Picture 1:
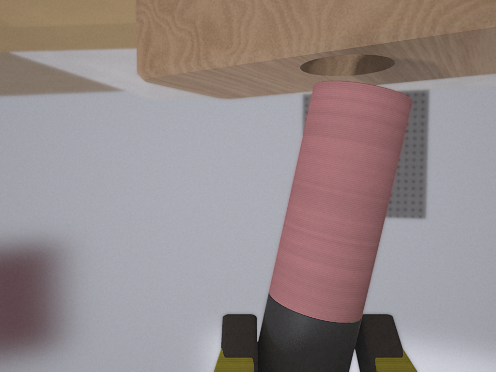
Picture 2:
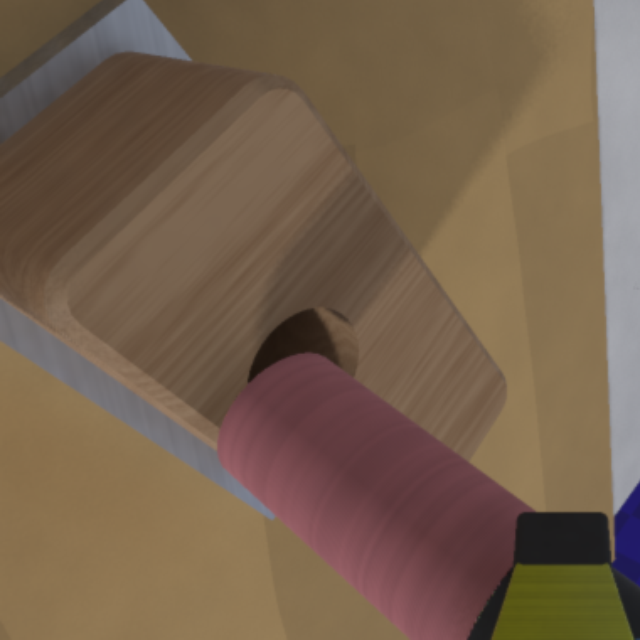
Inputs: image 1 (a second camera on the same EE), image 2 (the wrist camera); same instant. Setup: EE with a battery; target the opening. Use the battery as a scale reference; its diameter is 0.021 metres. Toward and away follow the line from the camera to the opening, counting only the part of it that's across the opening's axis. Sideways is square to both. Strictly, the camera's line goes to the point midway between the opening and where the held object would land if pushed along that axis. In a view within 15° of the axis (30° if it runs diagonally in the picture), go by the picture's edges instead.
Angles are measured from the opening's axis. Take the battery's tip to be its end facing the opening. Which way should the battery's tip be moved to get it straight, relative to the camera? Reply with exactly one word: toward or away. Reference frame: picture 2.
away
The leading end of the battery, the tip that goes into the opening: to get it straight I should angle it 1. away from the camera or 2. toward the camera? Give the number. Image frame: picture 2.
1
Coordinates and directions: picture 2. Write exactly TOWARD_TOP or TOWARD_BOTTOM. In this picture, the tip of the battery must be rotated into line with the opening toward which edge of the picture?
TOWARD_BOTTOM
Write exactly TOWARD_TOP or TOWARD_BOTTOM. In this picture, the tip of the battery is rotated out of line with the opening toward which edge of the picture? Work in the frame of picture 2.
TOWARD_TOP
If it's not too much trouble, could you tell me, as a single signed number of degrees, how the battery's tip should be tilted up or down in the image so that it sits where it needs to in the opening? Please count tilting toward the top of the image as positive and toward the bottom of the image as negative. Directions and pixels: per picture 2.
-8°
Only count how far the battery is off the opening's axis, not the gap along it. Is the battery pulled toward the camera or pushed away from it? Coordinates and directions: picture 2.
pulled
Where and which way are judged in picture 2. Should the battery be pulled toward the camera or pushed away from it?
pushed
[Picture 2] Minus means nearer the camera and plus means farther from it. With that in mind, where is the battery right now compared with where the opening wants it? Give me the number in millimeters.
-7.8 mm
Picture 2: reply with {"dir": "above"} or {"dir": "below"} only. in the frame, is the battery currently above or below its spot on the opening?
{"dir": "below"}
